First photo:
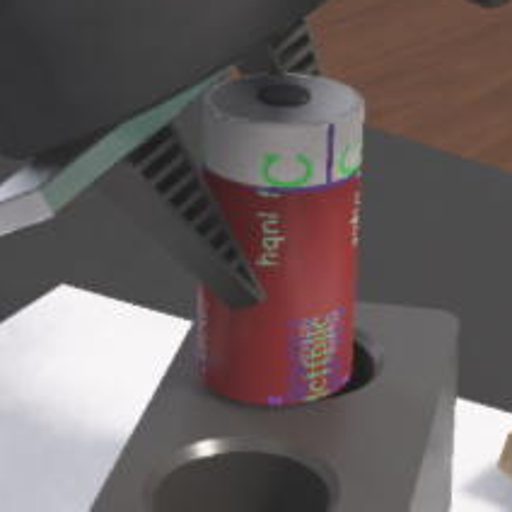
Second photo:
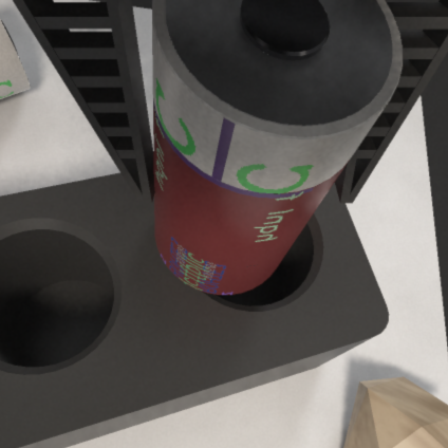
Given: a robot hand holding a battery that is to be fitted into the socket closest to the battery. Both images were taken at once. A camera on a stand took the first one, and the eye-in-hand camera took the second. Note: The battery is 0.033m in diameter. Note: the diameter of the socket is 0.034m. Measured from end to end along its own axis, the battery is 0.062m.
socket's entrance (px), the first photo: (297, 357)
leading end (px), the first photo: (274, 369)
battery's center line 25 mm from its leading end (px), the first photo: (278, 260)
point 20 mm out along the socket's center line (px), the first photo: (299, 273)
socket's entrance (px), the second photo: (252, 240)
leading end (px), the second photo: (221, 233)
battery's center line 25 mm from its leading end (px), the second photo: (237, 179)
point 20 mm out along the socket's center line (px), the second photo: (267, 201)
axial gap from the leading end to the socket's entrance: 0.0006 m
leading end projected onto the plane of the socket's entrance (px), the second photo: (220, 234)
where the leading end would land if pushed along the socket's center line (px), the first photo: (274, 371)
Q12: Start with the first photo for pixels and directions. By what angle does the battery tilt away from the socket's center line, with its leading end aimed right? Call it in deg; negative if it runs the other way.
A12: -0.9
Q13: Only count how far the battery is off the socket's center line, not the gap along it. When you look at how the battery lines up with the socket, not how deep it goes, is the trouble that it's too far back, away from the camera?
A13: No
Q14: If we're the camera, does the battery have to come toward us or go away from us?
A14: away from us
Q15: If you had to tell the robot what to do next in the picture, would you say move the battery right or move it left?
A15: I'd say move it right.
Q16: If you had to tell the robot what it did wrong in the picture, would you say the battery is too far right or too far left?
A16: I'd say it's too far left.
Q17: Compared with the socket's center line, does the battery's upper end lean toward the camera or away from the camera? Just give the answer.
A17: away
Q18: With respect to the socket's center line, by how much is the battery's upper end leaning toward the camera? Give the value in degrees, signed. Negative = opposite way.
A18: -1.7
